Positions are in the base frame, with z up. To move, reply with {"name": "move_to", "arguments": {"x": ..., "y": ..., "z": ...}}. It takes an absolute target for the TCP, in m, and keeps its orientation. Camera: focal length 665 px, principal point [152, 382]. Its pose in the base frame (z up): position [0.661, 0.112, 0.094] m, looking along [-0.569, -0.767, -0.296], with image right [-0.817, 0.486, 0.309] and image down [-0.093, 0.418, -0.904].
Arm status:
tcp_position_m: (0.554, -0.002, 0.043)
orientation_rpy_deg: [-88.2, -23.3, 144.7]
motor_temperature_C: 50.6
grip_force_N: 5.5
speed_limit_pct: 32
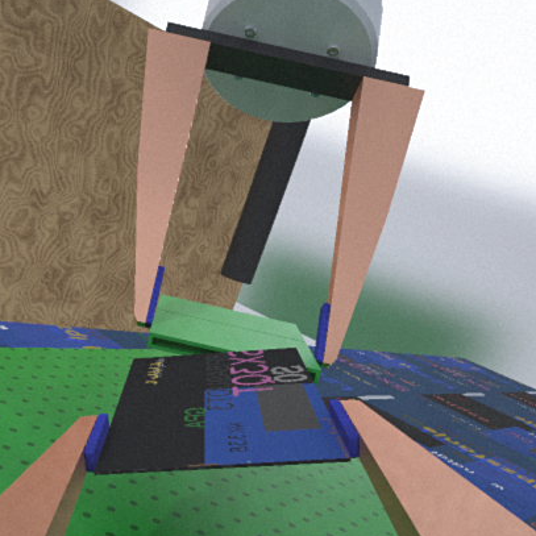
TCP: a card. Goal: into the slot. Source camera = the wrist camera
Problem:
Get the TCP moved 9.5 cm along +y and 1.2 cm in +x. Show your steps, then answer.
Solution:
Now at (0.554, -0.002, 0.043)
Move by (0.012, 0.095, 0.000)
x: 0.554 + 0.012 = 0.566
y: -0.002 + 0.095 = 0.093
z: 0.043 + 0.000 = 0.043
Answer: {"name": "move_to", "arguments": {"x": 0.566, "y": 0.093, "z": 0.043}}
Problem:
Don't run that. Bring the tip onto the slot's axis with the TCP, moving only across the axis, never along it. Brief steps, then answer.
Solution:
Now at (0.554, -0.002, 0.043)
Move by (-0.006, 0.004, 0.001)
x: 0.554 - 0.006 = 0.548
y: -0.002 + 0.004 = 0.002
z: 0.043 + 0.001 = 0.044
Answer: {"name": "move_to", "arguments": {"x": 0.548, "y": 0.002, "z": 0.044}}
